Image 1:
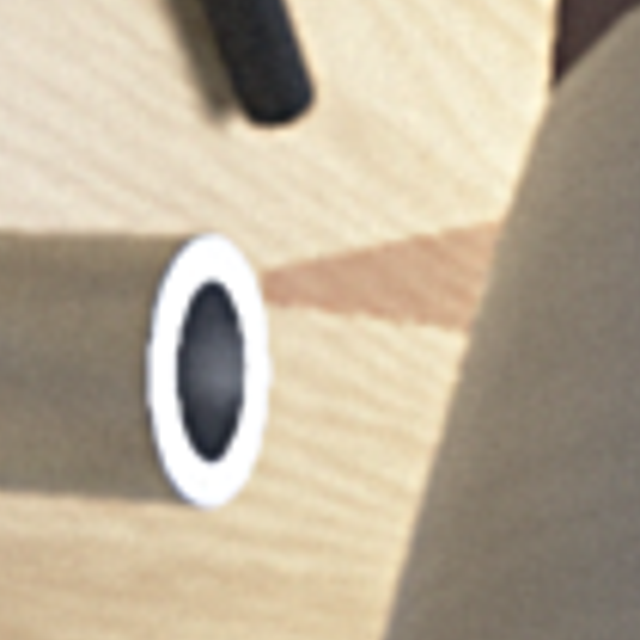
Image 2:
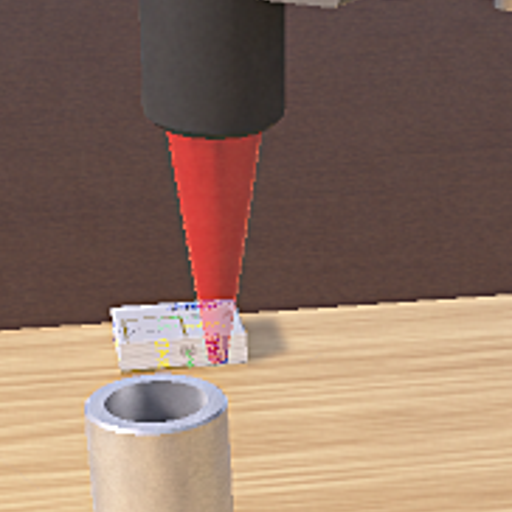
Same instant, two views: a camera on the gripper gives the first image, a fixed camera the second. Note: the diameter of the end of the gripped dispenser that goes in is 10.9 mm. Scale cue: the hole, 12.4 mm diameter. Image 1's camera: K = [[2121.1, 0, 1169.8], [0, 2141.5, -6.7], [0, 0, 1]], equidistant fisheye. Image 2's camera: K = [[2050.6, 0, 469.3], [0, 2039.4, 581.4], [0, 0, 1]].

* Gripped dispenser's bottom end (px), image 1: (264, 286)
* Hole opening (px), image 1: (212, 371)
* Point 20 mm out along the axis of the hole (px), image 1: (504, 381)
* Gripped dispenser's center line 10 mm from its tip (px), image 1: (415, 281)
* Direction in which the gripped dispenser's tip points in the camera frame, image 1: [-1.00, 0.07, 0.01]
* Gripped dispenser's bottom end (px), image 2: (217, 359)
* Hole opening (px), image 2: (155, 401)
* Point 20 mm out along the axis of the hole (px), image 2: (144, 245)
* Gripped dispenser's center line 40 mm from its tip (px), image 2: (212, 27)
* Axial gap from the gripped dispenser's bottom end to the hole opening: 6.7 mm
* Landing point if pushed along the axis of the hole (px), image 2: (220, 410)
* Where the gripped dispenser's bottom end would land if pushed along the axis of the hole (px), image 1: (168, 283)

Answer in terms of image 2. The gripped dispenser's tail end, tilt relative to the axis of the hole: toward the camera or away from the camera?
Toward

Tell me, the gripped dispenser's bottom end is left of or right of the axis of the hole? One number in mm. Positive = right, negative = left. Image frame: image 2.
7.7

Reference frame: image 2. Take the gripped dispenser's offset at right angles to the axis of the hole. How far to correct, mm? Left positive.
7.7 mm

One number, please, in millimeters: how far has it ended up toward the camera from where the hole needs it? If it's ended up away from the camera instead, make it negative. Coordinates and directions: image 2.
+3.7 mm

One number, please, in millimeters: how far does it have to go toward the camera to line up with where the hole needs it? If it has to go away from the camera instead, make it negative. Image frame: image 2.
-3.7 mm

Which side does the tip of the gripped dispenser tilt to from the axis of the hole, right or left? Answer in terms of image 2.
Left

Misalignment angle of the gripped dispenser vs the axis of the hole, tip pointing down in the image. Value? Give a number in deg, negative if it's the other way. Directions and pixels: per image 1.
2.8
